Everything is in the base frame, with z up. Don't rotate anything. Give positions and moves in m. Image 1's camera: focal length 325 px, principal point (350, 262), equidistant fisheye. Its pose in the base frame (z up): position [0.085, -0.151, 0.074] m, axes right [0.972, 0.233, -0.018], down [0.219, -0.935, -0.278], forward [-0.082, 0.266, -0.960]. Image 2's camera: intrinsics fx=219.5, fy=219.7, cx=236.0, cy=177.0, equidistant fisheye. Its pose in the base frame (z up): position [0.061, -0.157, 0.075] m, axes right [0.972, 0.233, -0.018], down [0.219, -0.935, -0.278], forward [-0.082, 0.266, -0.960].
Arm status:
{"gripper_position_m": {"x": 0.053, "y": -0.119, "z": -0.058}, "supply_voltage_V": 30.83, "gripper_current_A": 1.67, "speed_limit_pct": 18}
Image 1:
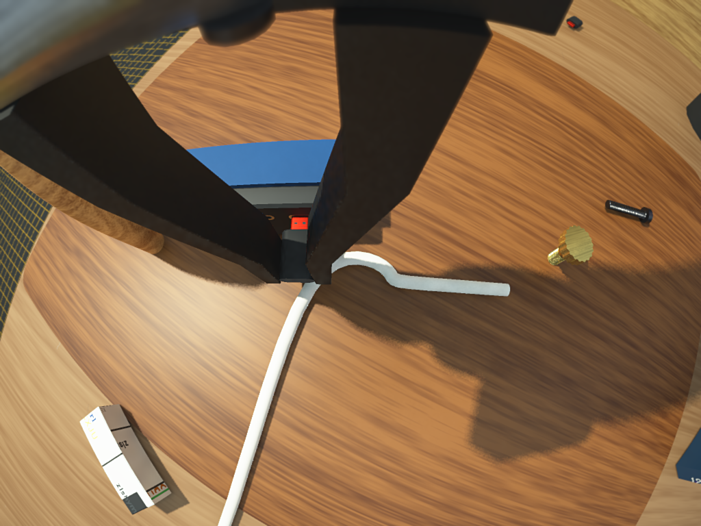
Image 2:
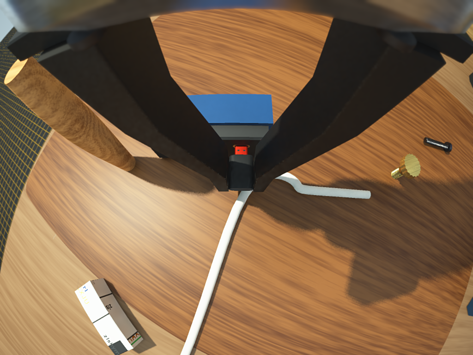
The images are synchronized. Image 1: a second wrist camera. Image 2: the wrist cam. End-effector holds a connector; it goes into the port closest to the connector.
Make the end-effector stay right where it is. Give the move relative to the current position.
{"x": 0.000, "y": 0.000, "z": 0.000}
